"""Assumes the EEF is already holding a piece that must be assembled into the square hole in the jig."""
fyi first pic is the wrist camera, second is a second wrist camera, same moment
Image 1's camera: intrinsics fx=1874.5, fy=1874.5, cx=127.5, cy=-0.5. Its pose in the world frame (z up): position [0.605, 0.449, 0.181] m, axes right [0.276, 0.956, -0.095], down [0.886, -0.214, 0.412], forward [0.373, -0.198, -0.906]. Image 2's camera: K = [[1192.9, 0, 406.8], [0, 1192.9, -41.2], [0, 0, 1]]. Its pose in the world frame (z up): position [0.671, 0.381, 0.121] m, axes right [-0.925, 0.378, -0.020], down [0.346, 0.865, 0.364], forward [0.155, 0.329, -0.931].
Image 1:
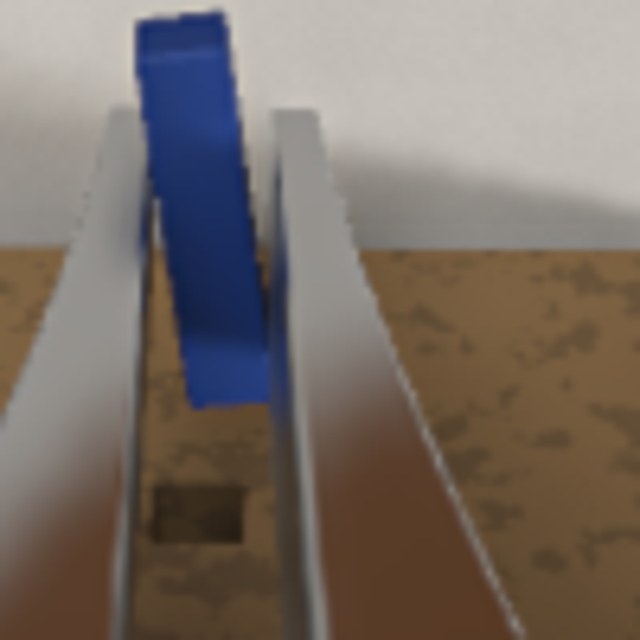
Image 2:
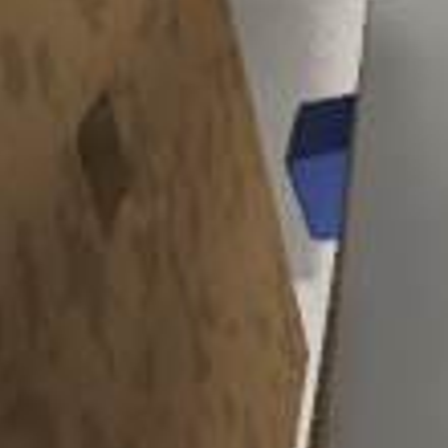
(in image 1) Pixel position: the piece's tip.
[232, 381]

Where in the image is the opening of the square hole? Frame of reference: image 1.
[196, 509]

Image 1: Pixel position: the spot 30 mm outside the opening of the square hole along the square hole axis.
[183, 214]

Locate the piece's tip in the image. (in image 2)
[302, 172]

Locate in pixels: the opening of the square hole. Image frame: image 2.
[108, 160]

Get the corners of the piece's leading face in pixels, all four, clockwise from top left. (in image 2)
[295, 109], [320, 183], [310, 238], [283, 161]

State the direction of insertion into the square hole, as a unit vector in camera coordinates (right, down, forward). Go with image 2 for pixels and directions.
[-0.99, 0.14, 0.08]

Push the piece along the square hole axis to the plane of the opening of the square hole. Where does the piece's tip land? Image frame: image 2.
[123, 195]

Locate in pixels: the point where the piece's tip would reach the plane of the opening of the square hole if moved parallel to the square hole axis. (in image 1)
[235, 504]

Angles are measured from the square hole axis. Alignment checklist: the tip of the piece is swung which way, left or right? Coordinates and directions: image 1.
right

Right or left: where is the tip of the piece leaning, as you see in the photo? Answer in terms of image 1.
right

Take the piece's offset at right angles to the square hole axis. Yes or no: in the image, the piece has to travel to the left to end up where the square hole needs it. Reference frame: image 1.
Yes

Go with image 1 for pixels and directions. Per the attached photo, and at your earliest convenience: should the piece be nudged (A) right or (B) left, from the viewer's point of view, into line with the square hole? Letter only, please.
B
